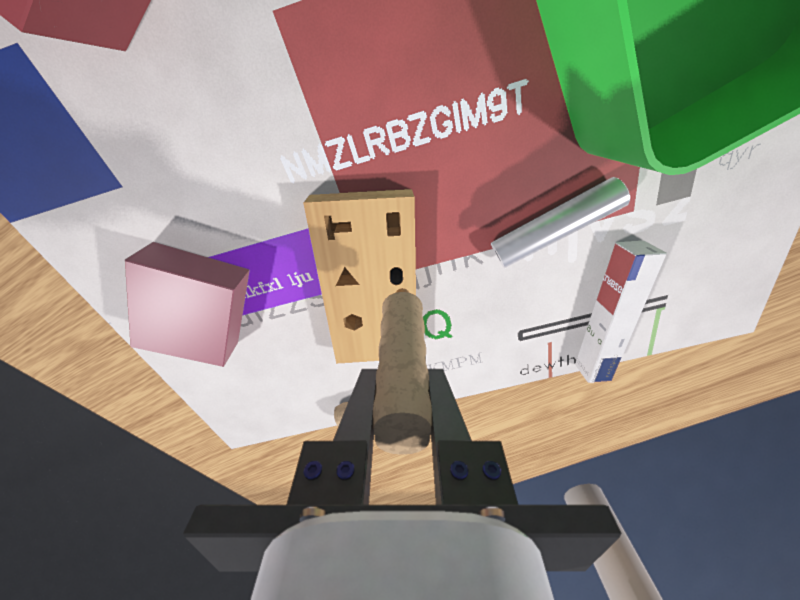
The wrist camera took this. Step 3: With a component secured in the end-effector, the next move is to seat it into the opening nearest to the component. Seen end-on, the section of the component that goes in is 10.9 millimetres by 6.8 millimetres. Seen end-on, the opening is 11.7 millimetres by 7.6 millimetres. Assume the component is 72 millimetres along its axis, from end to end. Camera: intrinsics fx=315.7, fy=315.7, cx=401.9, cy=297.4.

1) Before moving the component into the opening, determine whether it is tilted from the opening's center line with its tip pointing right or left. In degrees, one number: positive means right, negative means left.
3
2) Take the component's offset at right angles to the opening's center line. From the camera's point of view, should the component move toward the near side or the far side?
Toward the far side.
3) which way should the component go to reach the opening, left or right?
left
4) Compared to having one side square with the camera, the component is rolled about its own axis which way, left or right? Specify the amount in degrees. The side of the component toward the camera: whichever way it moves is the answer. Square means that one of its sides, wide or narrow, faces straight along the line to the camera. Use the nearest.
0 deg
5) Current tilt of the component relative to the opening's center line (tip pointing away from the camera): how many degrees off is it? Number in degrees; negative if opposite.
-2
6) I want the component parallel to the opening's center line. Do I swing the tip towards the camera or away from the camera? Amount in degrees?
2 deg away
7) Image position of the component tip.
[402, 297]
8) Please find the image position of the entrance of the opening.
[396, 276]
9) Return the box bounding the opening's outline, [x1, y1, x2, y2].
[389, 266, 403, 285]
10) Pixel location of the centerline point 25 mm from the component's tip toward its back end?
[402, 331]
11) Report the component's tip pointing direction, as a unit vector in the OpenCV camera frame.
[0.00, -0.57, 0.82]
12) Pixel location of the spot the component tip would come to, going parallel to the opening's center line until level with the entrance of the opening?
[399, 272]
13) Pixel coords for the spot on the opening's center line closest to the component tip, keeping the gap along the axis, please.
[398, 301]
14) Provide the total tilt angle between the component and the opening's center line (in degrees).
4
